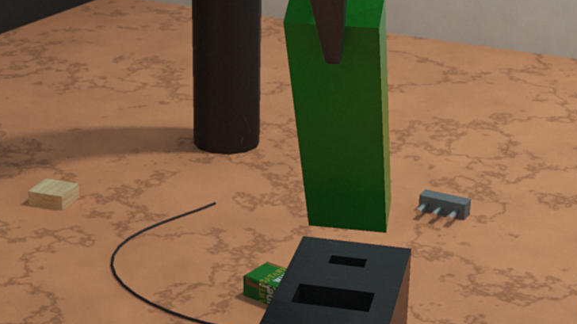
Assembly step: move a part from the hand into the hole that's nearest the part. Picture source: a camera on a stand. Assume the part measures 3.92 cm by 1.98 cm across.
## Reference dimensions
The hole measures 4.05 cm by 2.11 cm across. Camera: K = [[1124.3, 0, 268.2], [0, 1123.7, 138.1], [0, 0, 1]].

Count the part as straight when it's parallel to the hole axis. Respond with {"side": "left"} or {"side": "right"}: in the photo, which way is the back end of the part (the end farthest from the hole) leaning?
{"side": "left"}
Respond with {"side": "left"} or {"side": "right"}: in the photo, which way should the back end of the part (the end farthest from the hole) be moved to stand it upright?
{"side": "right"}
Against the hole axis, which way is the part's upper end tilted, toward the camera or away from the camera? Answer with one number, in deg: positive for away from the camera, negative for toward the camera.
-29.5
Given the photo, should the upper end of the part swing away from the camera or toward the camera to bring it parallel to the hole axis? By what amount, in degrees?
away, 29.5°
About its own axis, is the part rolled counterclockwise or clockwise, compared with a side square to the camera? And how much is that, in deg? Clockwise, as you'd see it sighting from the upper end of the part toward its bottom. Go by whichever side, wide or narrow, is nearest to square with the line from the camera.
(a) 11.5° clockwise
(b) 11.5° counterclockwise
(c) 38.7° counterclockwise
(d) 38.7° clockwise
a
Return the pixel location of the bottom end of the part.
(350, 213)
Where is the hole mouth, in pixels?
(333, 297)
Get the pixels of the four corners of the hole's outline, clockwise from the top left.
(299, 283), (375, 292), (368, 312), (290, 302)
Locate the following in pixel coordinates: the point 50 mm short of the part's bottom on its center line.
(345, 150)
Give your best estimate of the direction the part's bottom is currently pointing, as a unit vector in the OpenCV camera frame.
[0.10, 0.64, 0.76]
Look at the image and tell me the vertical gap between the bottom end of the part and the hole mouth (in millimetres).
47.3 mm
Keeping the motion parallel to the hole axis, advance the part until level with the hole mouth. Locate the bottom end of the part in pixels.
(346, 296)
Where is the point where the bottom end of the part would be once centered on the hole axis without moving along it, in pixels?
(336, 214)
